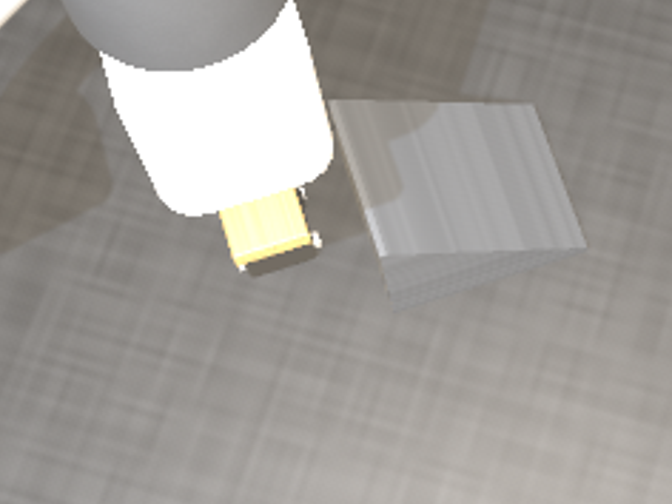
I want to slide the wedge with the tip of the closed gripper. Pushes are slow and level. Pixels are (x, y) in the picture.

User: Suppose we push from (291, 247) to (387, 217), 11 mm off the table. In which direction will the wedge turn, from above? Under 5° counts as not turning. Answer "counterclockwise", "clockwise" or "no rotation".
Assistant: no rotation
